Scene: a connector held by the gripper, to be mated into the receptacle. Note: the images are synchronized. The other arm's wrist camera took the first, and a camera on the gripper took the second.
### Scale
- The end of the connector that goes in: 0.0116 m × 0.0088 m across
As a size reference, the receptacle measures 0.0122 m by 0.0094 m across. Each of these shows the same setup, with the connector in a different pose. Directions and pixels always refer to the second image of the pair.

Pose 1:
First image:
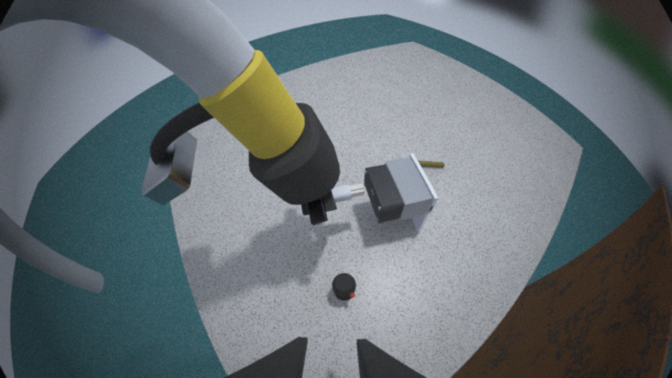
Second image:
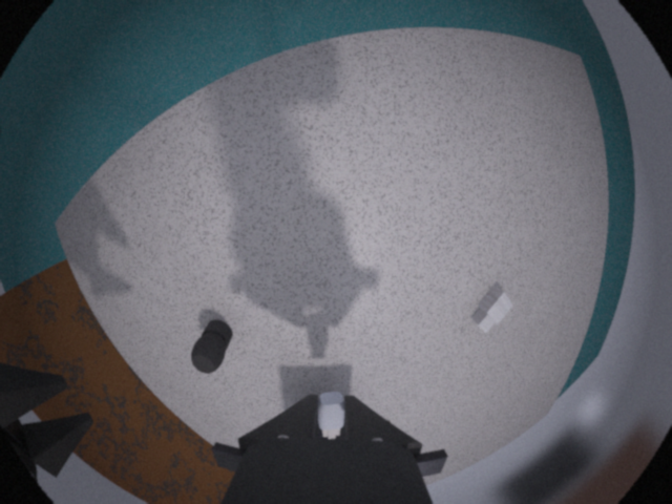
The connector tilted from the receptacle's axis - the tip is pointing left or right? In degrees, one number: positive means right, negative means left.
0
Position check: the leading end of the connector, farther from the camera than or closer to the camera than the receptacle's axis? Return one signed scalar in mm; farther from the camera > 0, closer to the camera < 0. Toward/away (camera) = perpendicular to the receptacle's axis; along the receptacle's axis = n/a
-4.6
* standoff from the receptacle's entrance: 10.6 mm

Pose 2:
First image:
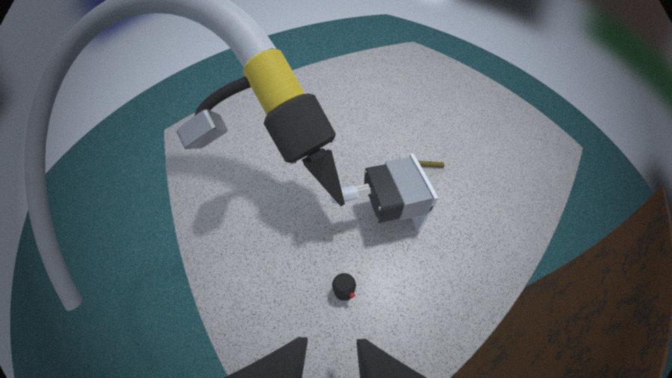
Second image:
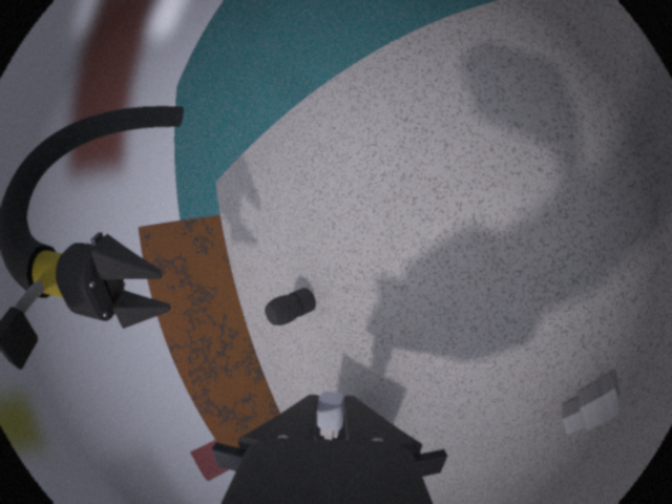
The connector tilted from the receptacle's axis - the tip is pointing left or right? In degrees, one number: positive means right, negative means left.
2
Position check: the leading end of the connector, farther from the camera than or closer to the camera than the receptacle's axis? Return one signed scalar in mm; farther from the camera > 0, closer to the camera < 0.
-3.6
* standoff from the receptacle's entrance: 2.9 mm

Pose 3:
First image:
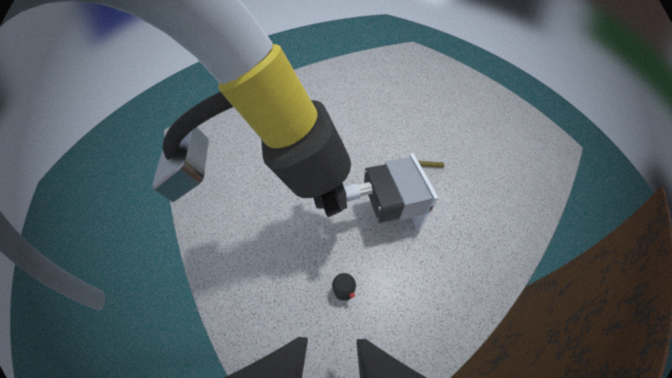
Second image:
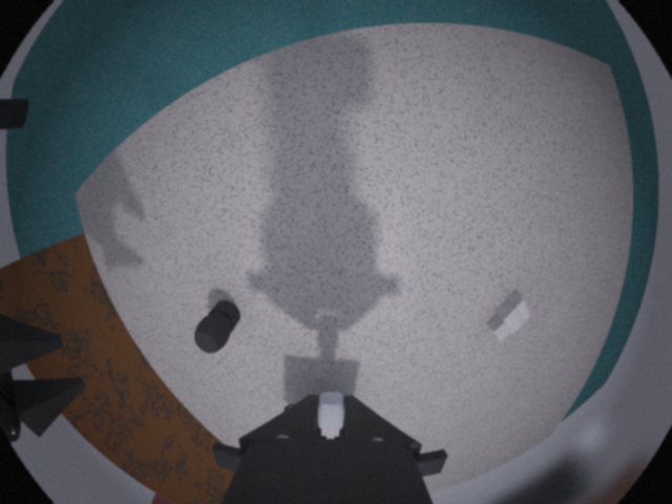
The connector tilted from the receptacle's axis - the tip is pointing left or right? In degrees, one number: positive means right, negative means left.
3
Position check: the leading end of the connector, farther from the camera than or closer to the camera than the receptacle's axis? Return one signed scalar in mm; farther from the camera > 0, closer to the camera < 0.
-2.0
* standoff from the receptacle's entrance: 0.5 mm

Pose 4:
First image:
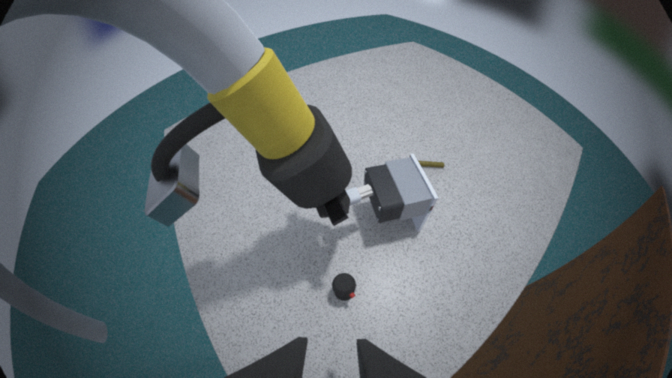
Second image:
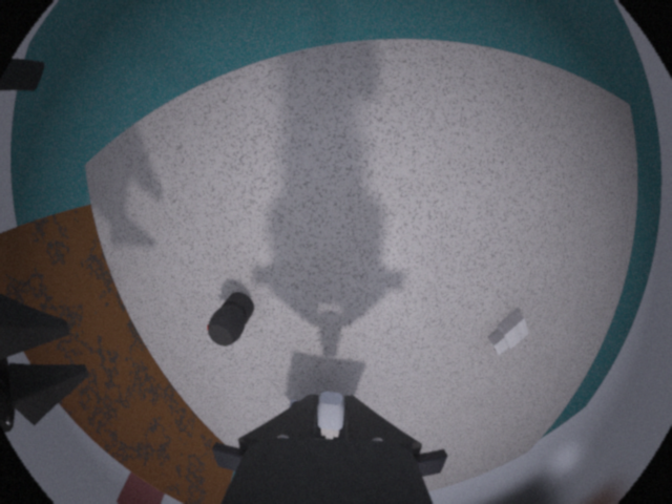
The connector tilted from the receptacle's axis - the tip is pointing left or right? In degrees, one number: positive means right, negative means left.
9
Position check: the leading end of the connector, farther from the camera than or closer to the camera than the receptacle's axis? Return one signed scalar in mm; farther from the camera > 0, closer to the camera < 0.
-6.0
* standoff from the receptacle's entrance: 3.0 mm

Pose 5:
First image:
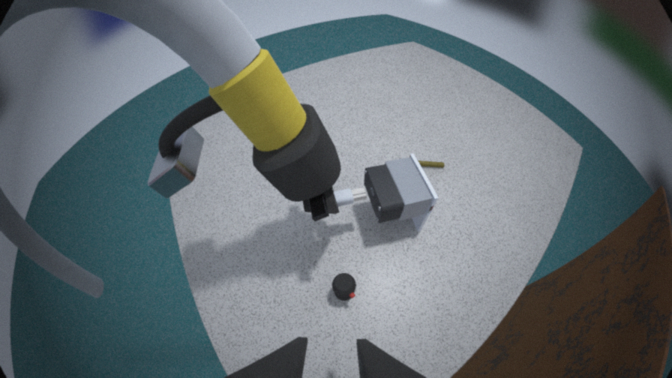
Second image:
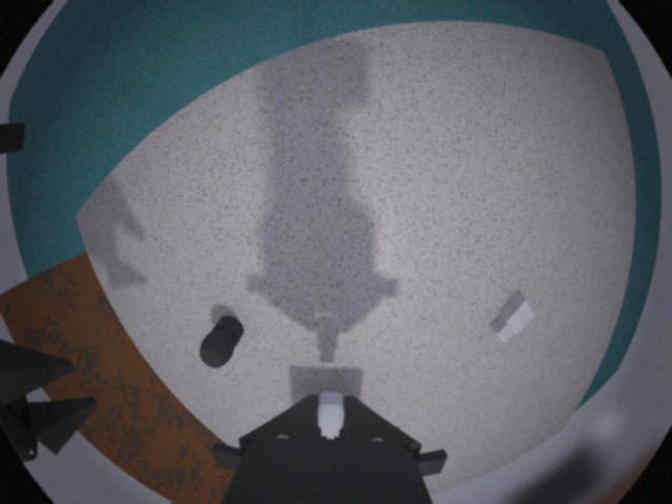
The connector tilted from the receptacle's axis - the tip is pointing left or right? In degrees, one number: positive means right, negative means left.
0
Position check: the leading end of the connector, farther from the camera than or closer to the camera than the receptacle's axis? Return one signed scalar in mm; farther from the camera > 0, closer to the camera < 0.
0.0
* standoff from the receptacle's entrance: 8.8 mm
